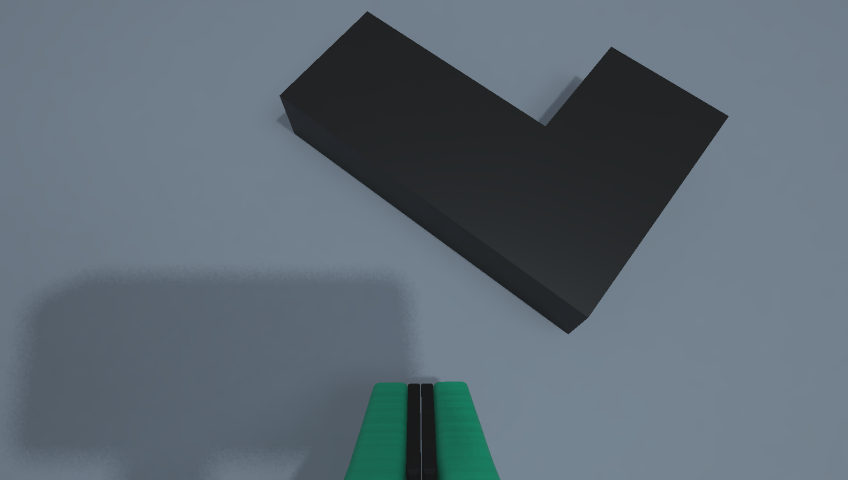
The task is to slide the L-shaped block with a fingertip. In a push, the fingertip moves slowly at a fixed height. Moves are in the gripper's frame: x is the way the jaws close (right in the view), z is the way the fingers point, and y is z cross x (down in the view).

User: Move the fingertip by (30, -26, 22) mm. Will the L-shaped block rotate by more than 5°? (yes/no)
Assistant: yes
